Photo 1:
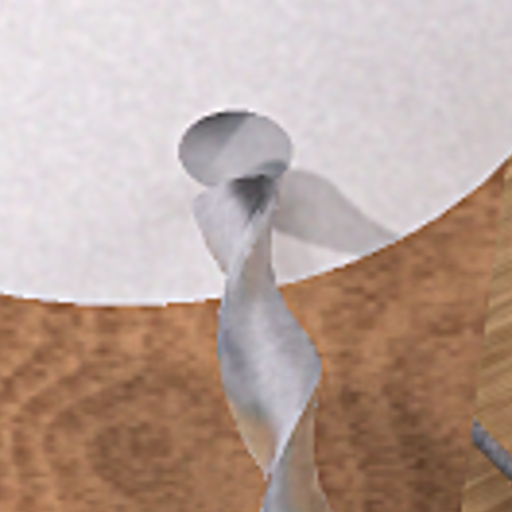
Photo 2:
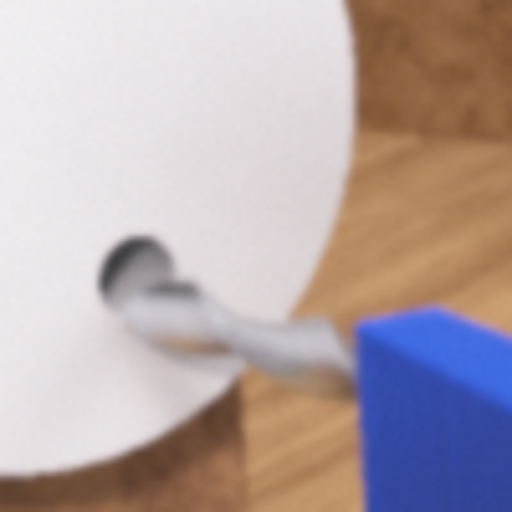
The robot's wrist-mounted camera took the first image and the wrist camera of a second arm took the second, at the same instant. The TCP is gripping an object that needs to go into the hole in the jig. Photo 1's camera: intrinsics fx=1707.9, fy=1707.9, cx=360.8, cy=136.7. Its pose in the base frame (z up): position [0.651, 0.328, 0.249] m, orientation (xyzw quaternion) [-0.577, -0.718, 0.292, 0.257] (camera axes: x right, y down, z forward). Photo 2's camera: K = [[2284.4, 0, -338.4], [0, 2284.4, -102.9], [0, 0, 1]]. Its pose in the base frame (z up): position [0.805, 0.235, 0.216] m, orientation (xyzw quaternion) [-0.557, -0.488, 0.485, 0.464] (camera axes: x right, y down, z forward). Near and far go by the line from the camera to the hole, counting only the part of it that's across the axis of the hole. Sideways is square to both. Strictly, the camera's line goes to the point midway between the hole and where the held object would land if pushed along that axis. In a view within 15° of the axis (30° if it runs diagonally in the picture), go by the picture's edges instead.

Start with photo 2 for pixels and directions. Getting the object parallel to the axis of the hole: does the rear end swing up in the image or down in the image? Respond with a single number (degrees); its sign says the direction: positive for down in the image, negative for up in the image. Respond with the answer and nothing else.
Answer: 5
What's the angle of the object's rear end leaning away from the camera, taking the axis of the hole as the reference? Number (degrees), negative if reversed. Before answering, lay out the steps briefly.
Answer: Leading end at (150, 303)
30 mm back along its center line: (330, 361)
If it were straight, that would be at (295, 371)
The difference has a component of 30.5 px farther from the camera
At about 8.16 px/mm, that's 30.5 / 8.16 = 3.7 mm
Its rear end leans asin(3.7 / 30) = 7° that way, so its leading end points closer to the camera
Final answer: 7
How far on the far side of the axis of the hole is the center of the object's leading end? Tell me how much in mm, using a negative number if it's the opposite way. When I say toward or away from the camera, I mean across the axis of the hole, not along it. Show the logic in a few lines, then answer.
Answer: Photo 2: leading end at (150, 303), hole at (137, 278)
Photo 1: leading end at (235, 193), hole at (235, 152)
Let g be the gap along the axis, d the offset away from photo 2's camera, and s the offset downward in photo 2
s ≈ 2.0 mm
In photo 2 it looks 2.6 mm out along the axis: 0.53 g + 0.85 d - 0.01 s = 2.6
In photo 1 it looks 0.0 mm across the axis (right is positive): 0.87 d - 0.5 s = 0.0
Solving: g = 3.1 mm, d = 1.1 mm
Final answer: 1.1
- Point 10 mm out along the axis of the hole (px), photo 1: (235, 233)
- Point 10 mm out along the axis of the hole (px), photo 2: (180, 298)
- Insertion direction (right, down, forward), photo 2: [-0.30, -0.07, 0.95]
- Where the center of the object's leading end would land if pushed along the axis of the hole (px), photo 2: (138, 297)
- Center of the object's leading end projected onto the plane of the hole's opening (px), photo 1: (235, 170)
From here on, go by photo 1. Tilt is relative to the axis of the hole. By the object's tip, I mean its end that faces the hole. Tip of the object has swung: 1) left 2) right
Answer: 1
